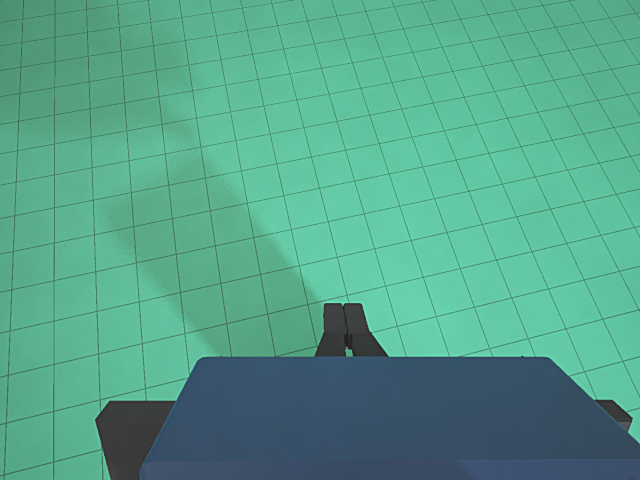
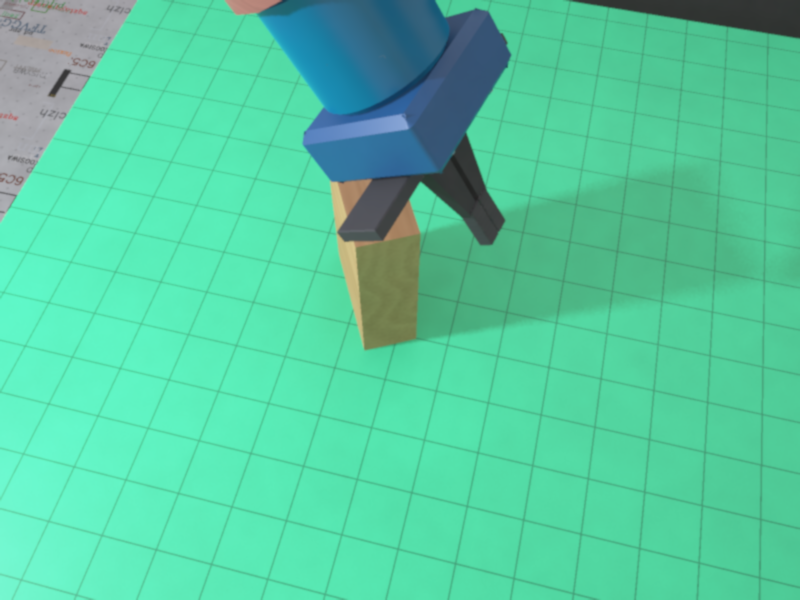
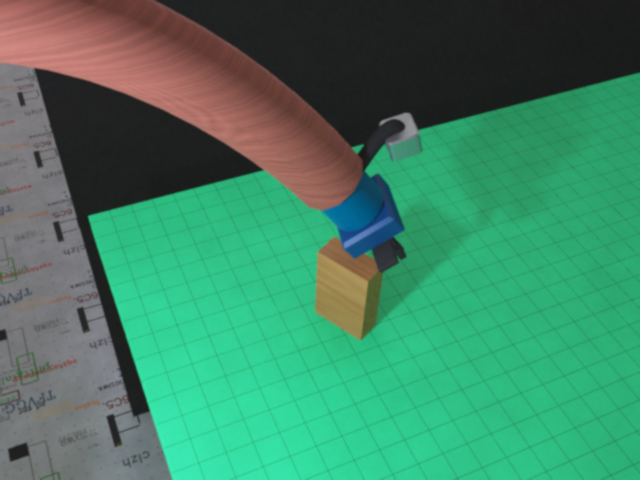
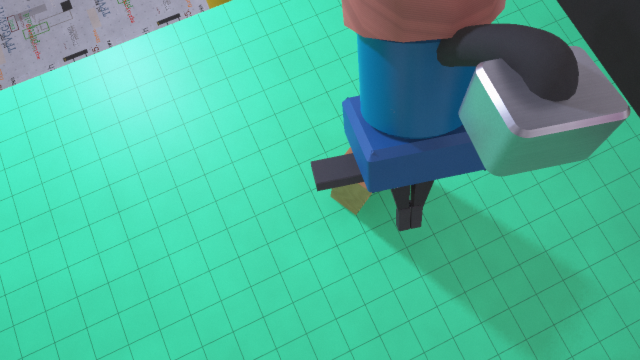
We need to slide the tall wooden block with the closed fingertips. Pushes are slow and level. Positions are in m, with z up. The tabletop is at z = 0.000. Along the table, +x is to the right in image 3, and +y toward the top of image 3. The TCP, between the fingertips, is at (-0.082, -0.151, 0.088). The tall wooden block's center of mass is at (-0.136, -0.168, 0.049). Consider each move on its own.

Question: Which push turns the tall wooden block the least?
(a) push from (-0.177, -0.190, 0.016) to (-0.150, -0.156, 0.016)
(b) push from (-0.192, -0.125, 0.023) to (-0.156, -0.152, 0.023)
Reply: (b)

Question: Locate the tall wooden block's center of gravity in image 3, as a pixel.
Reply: (347, 289)
